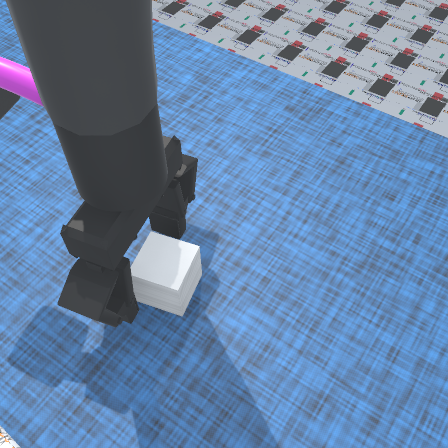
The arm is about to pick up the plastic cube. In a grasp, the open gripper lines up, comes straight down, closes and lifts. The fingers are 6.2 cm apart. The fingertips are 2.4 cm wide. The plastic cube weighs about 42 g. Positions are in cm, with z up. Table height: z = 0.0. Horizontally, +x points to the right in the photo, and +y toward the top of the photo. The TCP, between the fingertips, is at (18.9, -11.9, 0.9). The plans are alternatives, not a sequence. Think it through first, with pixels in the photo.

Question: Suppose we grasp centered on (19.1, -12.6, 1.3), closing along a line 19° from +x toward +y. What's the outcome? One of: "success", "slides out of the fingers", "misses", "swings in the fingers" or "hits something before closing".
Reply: Open fingertips: (102, 285) and (189, 260)
Their height above the table: 1.3 cm
Way in: a finger hits the plastic cube at (192, 255).
Answer: hits something before closing

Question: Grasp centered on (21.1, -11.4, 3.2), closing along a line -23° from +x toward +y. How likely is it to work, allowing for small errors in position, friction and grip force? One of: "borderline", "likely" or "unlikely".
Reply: Open fingertips: (135, 228) and (216, 257)
Their height above the table: 3.2 cm
Way in: clear.
The fingers overlap it by 0.4 cm from their tips.
Width at the pads: 3.6 cm
Once gripped, the pads press on it head-on.
Weight: about 42 g
Center of mass: (166, 274), 1.3 cm horizontally from the middle of where it's gripped
The pads can hold that.
Answer: likely
